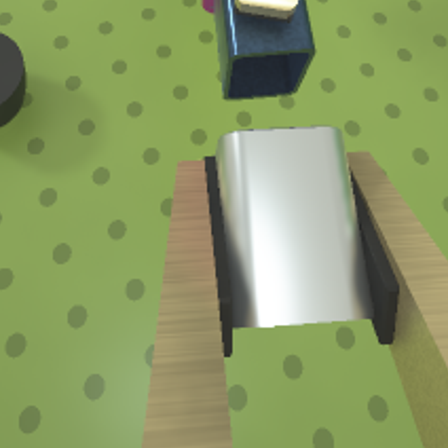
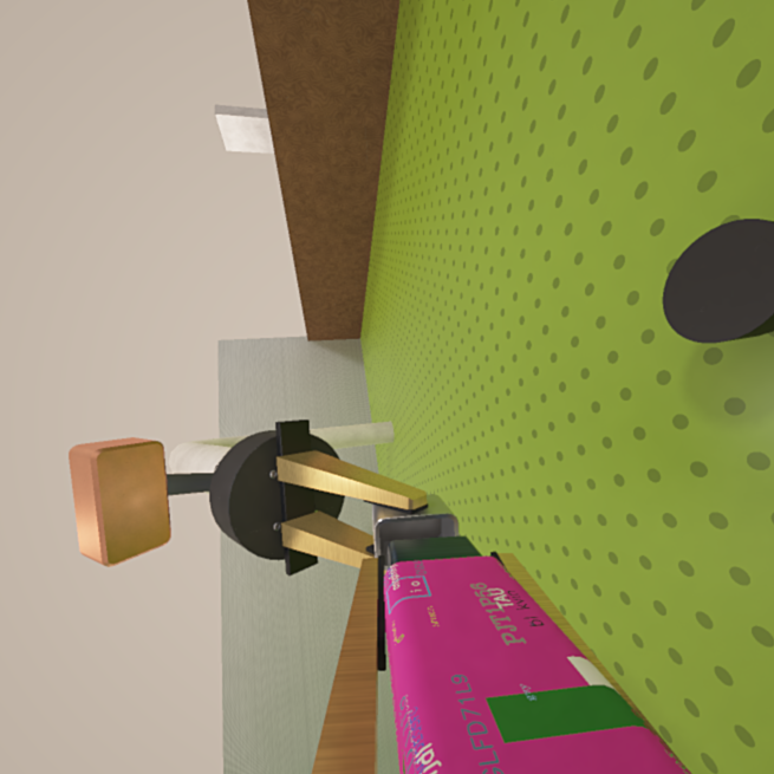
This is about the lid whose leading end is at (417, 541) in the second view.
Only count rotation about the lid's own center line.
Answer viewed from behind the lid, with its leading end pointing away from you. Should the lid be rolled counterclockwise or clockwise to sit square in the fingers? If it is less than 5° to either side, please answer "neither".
neither
